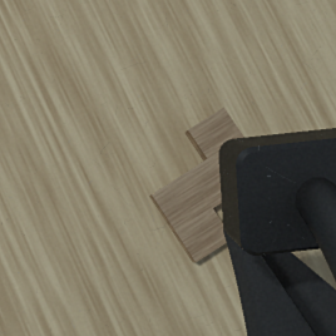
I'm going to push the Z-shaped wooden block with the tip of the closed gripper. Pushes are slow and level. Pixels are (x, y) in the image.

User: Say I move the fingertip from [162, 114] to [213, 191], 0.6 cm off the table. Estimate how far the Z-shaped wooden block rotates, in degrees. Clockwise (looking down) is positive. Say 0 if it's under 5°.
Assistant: 0
